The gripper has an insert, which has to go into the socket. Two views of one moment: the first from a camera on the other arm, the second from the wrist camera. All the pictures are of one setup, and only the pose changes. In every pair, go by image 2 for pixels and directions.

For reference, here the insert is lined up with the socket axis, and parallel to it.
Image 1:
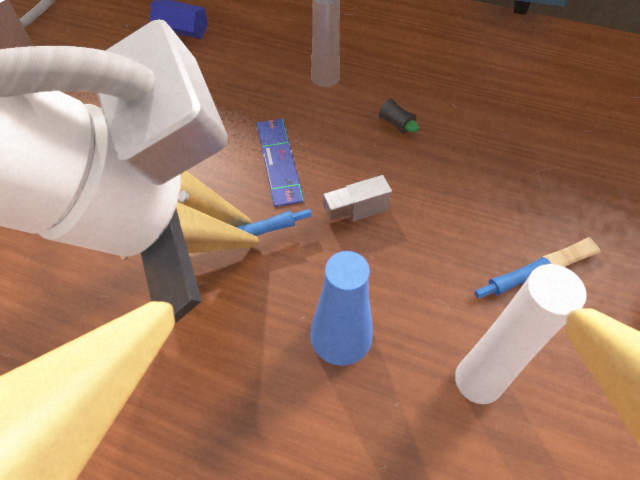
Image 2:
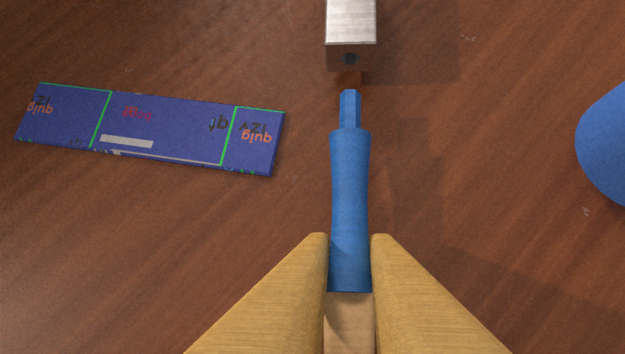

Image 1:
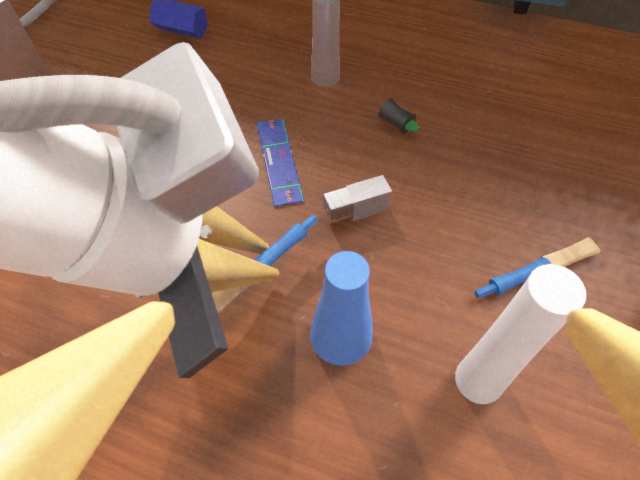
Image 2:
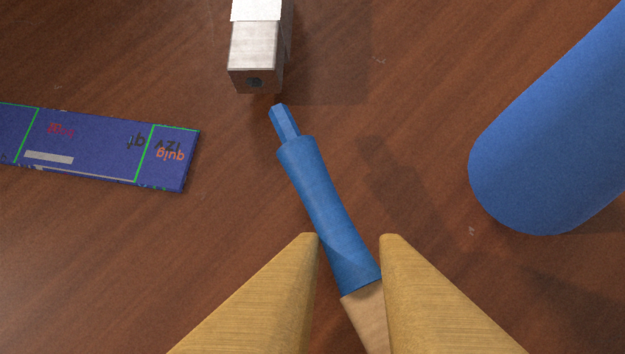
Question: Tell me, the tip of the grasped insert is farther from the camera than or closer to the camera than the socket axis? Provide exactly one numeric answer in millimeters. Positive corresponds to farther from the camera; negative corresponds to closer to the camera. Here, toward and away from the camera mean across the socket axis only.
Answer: -5.8
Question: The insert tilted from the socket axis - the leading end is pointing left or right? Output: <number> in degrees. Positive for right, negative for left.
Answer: -26
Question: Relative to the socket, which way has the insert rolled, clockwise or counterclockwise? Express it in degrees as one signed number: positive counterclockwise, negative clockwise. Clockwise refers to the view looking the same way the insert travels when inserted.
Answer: 0
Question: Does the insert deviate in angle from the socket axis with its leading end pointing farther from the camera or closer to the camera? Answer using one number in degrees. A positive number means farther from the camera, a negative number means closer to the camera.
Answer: +8
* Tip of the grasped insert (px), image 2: [277, 109]
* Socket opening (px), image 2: [254, 82]

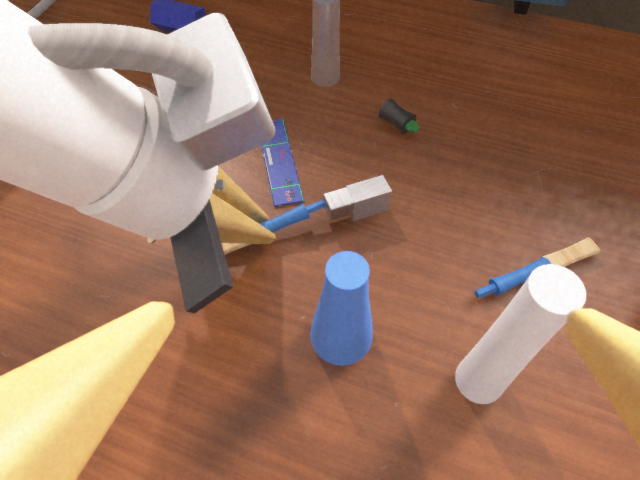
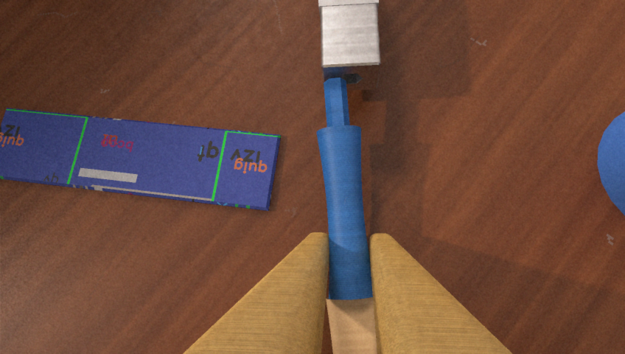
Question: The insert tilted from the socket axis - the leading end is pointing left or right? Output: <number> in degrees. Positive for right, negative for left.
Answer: -3
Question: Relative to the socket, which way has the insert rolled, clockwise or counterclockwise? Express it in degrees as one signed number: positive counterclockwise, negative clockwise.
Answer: 0
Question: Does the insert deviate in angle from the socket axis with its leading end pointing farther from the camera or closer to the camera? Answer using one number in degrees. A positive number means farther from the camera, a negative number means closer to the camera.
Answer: -7
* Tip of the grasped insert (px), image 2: [334, 81]
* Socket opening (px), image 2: [350, 78]
